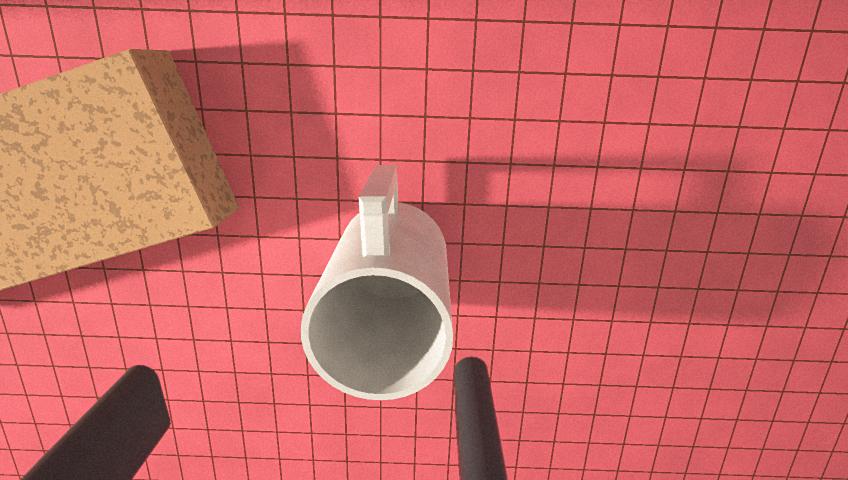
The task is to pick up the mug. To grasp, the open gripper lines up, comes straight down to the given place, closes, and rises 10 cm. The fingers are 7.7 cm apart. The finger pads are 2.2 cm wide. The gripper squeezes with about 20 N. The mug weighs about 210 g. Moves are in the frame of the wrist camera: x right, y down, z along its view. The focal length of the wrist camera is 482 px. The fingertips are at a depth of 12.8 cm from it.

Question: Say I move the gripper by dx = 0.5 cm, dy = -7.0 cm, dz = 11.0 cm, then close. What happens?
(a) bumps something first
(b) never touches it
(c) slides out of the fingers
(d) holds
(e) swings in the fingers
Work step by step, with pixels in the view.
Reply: Open fingertips: (295, 184) and (451, 179)
Their height above the table: 5.8 cm
Way in: clear.
The fingers overlap it by 3.2 cm from their tips.
Width at the pads: 1.1 cm
Once gripped, the pads press on it head-on.
Weight: about 210 g
Center of mass: (387, 272), 5.0 cm horizontally from the middle of where it's gripped
The pads can hold that.
Answer: d

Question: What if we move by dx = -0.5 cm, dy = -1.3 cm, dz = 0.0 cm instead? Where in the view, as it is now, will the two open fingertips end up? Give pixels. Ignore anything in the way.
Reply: (148, 347) and (437, 340)

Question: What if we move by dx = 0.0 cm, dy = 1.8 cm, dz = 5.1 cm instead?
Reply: (238, 401) and (445, 397)
